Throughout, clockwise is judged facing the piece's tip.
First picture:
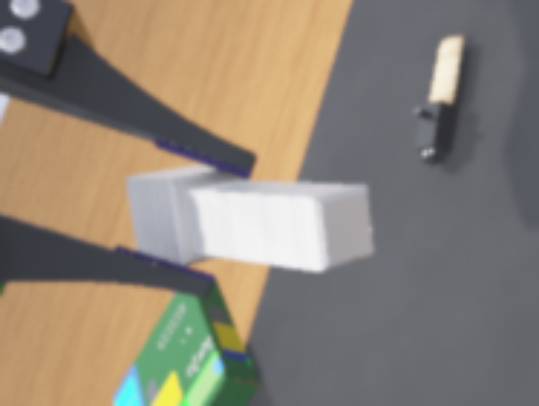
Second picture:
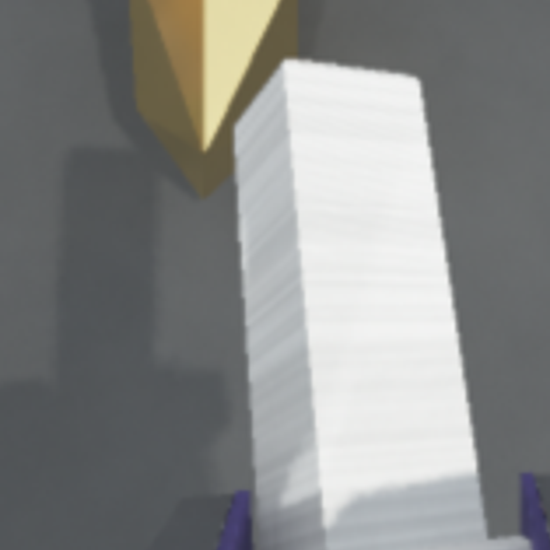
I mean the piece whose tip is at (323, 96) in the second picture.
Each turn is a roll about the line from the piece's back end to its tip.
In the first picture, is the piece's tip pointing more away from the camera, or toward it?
Toward
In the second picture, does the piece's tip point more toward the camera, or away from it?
Away
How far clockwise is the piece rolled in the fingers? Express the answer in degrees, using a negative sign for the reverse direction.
-28.4
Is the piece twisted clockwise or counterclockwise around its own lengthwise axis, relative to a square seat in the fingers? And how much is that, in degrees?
Counterclockwise, 28.4 deg
